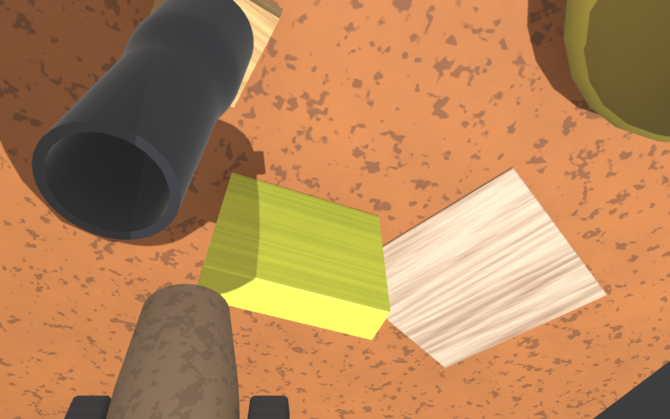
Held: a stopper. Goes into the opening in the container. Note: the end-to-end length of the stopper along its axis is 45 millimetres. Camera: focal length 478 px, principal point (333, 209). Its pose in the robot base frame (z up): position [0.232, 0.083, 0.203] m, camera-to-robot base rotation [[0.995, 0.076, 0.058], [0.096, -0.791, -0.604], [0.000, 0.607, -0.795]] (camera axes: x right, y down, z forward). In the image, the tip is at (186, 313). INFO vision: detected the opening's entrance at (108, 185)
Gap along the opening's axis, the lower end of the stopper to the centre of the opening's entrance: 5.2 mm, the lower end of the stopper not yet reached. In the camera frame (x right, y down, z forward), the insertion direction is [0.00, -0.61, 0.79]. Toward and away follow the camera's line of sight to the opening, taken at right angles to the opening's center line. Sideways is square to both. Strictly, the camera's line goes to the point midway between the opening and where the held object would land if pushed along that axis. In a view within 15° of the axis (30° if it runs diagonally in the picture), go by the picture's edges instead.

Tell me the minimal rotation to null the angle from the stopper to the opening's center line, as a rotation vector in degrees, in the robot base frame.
[1, -9, 0]

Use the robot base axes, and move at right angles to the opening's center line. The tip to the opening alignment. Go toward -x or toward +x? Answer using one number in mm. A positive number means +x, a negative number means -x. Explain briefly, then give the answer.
Move to the right ≈ -28.2 mm, along [0.92, -0.40, 0.00]
Move further from the camera ≈ -26.1 mm, along [-0.40, -0.92, 0.00]
x: -28.2 × 0.92 + -26.1 × -0.4 = -15.5 mm
=> -15.5

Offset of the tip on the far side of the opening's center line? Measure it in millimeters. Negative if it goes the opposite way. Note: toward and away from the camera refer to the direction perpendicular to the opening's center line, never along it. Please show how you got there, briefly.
Tip at (186, 313), opening at (108, 185)
Gap along the axis ≈ 5.2 mm
Pushed straight in, it lands at (191, 298)
Its miss has a component of 76.2 px further from the camera
Scale that way ≈ 2.92 px/mm
Offset = 76.2 / 2.92 = 26.1 mm
=> 26.1

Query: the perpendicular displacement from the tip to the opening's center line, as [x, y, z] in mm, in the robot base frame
[-15.3, 35.3, 0.0]

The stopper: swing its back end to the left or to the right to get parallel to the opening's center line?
left

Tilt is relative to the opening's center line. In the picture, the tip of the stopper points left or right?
left

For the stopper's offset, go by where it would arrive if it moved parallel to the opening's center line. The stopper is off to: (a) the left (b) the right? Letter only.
b

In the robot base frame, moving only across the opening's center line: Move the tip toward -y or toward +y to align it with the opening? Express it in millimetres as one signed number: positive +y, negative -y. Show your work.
Move to the right ≈ -28.2 mm, along [0.92, -0.40, 0.00]
Move further from the camera ≈ -26.1 mm, along [-0.40, -0.92, 0.00]
y: -28.2 × -0.4 + -26.1 × -0.92 = 35.3 mm
=> 35.3

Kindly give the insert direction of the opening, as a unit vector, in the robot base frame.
[0.00, 0.00, -1.00]

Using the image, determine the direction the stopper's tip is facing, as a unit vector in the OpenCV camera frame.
[-0.16, -0.60, 0.78]

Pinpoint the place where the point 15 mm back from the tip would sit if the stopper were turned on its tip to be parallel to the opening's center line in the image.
(171, 363)
